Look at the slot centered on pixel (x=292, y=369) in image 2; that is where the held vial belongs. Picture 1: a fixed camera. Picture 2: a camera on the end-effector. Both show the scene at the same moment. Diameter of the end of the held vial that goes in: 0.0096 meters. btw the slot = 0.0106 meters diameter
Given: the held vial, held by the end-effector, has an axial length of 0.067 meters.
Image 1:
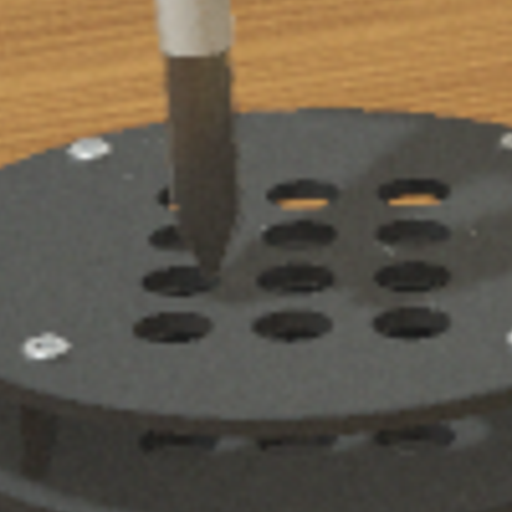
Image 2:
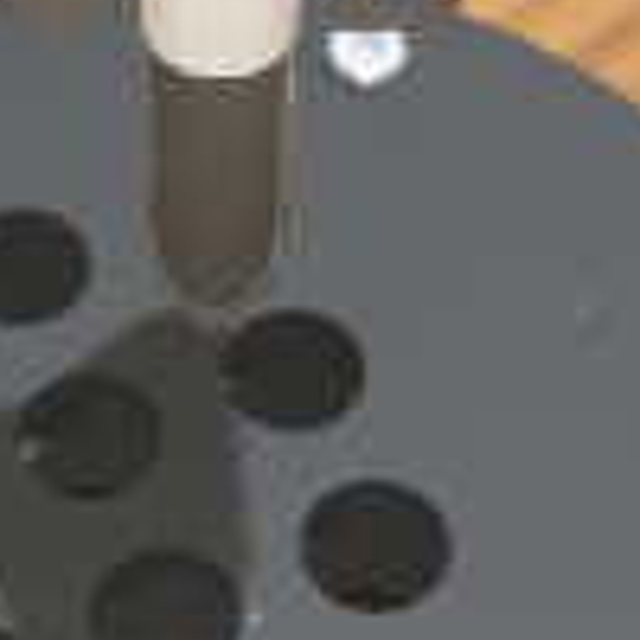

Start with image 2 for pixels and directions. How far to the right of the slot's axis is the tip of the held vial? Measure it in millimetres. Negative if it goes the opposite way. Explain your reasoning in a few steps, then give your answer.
Tip at [211, 320], slot at [292, 369]
Gap along the axis ≈ 2.4 mm
Pushed straight in, it lands at [211, 339]
Its miss has a component of 81.6 px to the left
Scale that way ≈ 13.84 px/mm
Offset = 81.6 / 13.84 = 5.9 mm
Answer: -5.9
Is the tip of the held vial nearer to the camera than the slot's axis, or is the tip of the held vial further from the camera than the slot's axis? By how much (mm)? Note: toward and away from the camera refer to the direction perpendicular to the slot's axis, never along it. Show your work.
Image 2: tip at [211, 320], slot at [292, 369]
Image 1: tip at [212, 276], slot at [180, 281]
Let g be the gap along the axis, d the offset away from image 2's camera, and s the offset to the right in image 2
s ≈ -5.9 mm
In image 2 it looks 3.2 mm out along the axis: 0.54 g + 0.84 d + 0.02 s = 3.2
In image 1 it looks 0.4 mm out along the axis: 0.92 g - 0.34 d + 0.17 s = 0.4
Solving: g = 2.4 mm, d = 2.4 mm
Answer: 2.4 mm further
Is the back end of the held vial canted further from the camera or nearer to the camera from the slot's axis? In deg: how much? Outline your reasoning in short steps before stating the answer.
If it were straight, the held vial would be seen about 34° from end-on
It's seen about 35° from end-on
Its back end leans 35 - 34 = 1° further from the camera, so its tip points nearer to the camera
Answer: 1° further
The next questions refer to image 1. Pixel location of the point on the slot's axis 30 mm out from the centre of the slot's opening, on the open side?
[170, 69]
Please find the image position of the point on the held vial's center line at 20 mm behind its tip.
[202, 135]
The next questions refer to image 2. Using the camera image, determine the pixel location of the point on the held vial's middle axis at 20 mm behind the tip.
[216, 146]
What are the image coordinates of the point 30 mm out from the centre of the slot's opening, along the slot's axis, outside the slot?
[304, 110]
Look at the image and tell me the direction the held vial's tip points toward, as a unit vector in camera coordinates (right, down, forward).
[-0.02, 0.51, 0.86]
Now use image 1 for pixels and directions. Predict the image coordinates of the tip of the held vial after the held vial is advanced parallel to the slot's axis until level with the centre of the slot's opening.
[212, 293]
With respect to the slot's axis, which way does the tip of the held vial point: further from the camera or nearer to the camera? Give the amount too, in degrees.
1° further
